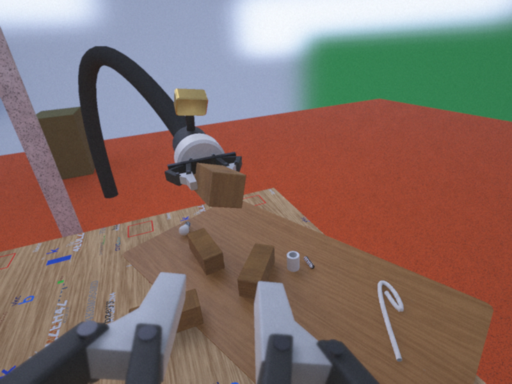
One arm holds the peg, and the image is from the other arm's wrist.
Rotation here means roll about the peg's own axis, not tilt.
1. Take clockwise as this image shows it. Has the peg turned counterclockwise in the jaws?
No
